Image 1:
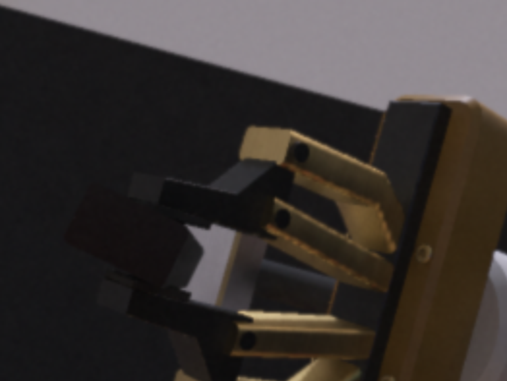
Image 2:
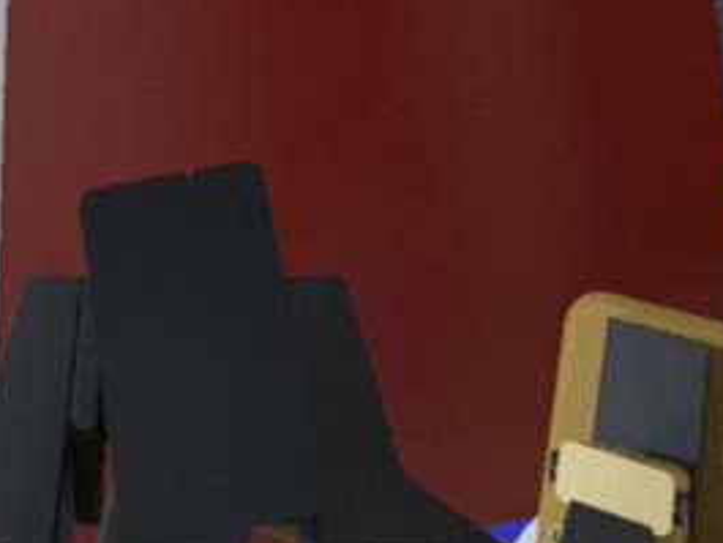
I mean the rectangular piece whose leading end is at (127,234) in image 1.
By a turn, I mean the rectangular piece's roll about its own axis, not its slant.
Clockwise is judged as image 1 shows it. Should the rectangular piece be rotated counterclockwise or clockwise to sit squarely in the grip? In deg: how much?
counterclockwise, 10°
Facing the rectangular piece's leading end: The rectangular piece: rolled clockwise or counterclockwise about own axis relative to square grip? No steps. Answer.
clockwise
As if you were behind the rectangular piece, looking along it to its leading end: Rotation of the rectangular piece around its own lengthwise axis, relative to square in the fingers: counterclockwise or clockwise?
counterclockwise
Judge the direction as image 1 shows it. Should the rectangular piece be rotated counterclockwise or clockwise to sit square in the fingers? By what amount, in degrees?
counterclockwise, 10°
